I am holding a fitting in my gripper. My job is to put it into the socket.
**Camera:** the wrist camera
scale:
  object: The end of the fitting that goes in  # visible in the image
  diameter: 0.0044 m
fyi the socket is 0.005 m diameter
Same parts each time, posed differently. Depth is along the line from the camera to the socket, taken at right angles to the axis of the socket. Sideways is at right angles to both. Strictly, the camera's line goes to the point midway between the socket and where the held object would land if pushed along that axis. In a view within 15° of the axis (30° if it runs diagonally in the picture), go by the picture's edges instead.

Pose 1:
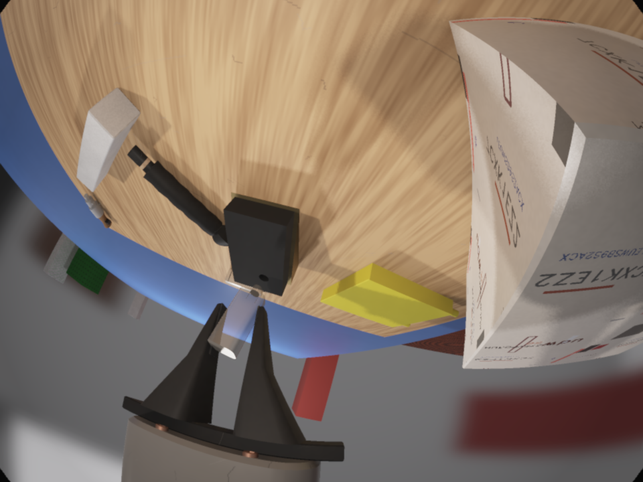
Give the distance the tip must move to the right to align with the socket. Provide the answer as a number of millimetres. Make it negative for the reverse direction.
0.4

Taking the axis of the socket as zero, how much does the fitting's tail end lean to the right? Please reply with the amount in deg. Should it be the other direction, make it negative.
-4

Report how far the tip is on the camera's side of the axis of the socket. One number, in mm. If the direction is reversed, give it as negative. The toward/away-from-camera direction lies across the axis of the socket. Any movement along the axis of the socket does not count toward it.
-1.5
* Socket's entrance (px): (263, 278)
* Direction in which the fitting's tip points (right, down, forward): [0.29, -0.63, 0.72]

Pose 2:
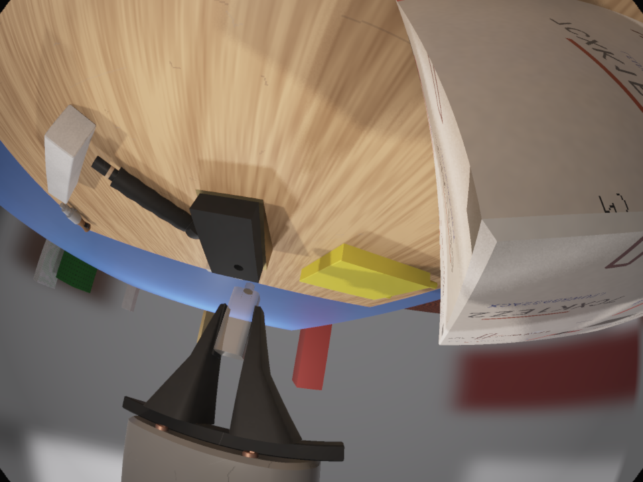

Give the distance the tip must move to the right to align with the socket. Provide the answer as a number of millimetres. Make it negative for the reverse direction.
-8.0

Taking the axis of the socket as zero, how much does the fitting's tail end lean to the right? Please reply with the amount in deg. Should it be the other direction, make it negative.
-1
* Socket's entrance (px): (238, 267)
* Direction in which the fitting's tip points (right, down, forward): [0.13, -0.75, 0.65]

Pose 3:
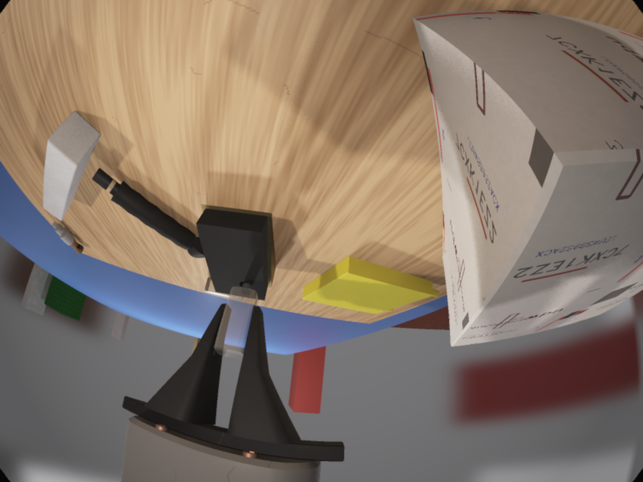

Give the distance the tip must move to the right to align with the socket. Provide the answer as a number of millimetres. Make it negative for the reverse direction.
-1.3

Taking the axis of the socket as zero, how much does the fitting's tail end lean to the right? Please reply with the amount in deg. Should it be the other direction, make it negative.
0

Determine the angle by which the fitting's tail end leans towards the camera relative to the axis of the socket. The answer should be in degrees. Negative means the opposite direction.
0

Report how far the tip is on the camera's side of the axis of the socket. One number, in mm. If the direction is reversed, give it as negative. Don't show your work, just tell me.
0.8
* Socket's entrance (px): (244, 285)
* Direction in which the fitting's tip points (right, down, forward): [0.04, -0.69, 0.72]

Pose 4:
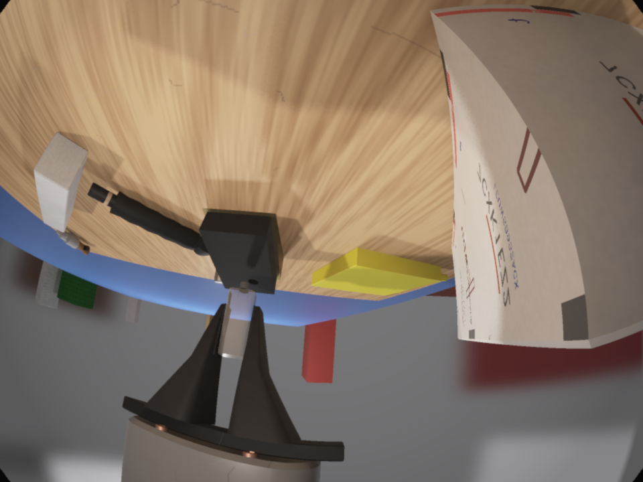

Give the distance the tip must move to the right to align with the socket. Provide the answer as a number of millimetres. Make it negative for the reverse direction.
3.6

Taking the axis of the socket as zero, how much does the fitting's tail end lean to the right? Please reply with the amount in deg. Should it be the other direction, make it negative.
2

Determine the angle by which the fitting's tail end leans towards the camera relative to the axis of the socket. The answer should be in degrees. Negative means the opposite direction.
-2

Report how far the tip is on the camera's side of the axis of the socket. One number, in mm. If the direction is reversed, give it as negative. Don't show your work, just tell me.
1.3
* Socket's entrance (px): (253, 282)
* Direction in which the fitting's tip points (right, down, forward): [0.02, -0.81, 0.59]

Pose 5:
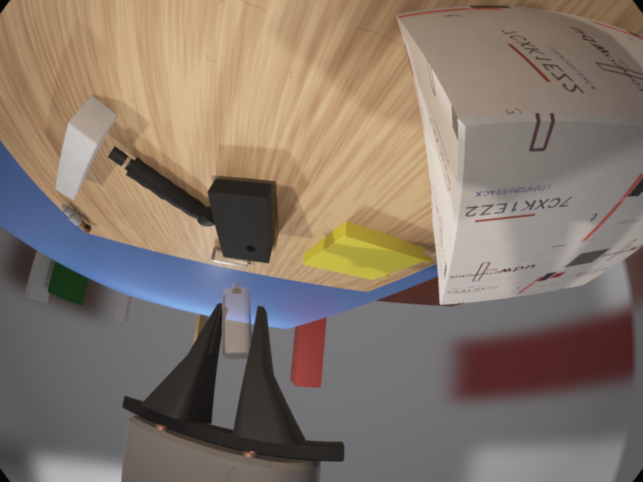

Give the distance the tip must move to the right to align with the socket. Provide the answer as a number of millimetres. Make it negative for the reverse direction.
2.1

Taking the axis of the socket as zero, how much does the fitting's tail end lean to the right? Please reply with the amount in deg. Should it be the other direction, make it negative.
12

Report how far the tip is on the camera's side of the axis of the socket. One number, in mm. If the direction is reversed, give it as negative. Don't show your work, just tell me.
-1.1
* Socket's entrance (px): (250, 248)
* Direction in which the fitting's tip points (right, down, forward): [-0.18, -0.76, 0.63]

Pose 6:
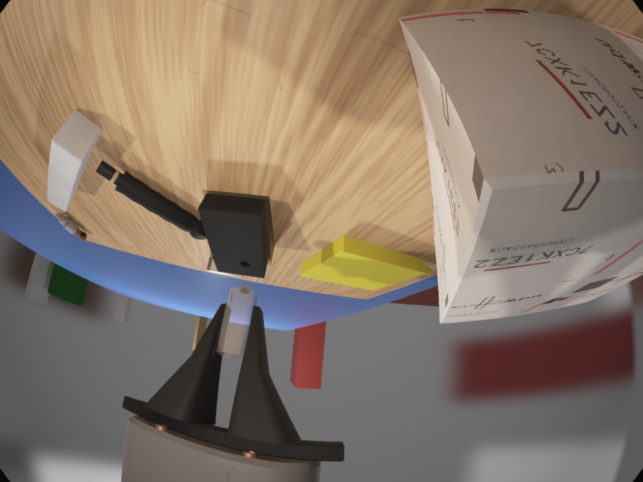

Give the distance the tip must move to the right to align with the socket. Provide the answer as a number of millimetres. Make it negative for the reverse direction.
-3.1

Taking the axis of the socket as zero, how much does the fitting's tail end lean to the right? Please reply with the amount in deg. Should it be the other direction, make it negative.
1

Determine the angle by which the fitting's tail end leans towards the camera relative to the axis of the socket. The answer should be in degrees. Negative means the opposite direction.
-2

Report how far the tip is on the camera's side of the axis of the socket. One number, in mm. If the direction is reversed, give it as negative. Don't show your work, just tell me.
2.7
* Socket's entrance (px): (245, 264)
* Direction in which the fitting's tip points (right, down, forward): [0.04, -0.78, 0.63]

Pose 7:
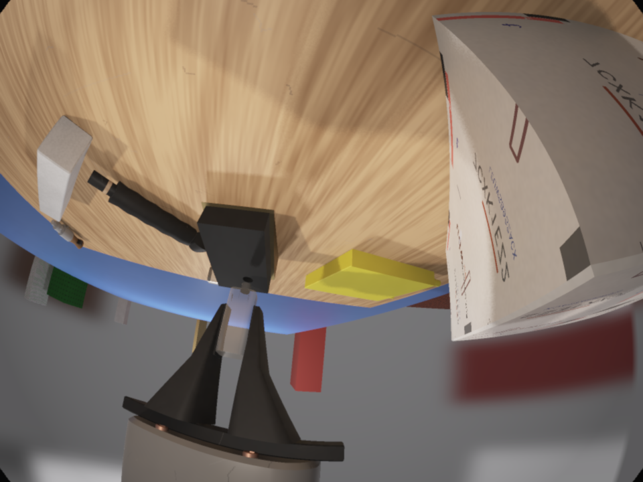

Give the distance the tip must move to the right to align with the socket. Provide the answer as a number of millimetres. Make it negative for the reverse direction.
0.0

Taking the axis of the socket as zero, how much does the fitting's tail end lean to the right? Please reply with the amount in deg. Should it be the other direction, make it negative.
0

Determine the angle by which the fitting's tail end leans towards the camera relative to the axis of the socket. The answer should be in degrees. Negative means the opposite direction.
0

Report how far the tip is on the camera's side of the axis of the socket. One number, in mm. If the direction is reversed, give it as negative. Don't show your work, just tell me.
0.0
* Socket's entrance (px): (247, 279)
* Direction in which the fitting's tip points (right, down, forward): [0.04, -0.75, 0.66]

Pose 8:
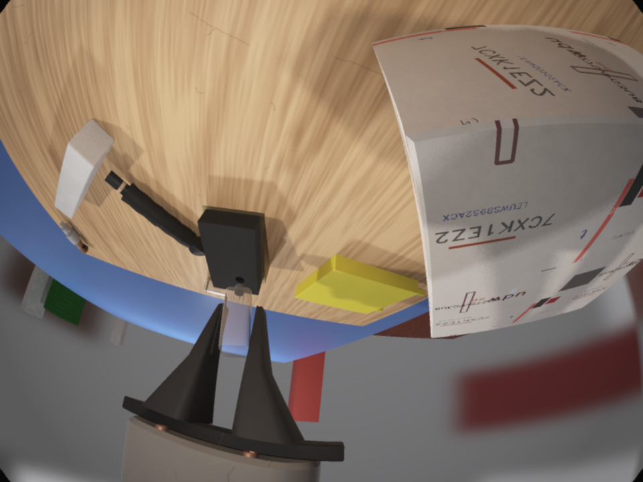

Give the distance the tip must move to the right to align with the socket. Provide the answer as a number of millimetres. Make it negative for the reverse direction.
-1.1

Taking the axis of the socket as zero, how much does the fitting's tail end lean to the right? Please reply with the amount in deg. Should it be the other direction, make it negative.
9

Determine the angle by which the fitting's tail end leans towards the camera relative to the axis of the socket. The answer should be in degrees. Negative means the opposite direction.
7

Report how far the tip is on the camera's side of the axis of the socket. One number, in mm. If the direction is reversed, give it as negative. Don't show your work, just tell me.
6.3
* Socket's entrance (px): (239, 280)
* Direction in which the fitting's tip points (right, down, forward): [-0.15, -0.61, 0.77]
